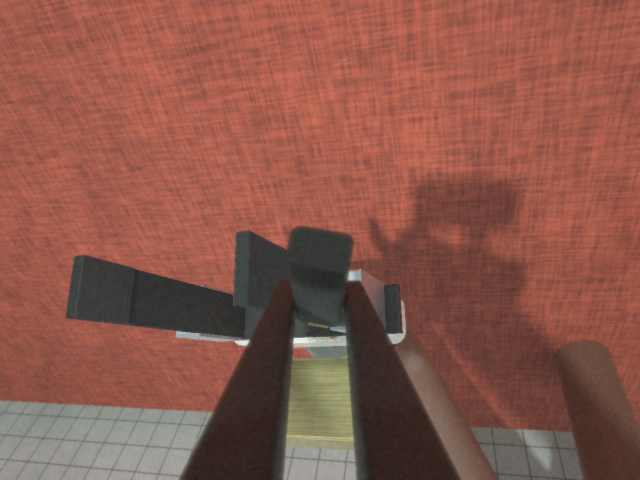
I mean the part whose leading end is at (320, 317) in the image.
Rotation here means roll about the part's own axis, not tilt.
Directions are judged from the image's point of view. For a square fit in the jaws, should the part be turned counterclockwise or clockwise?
counterclockwise
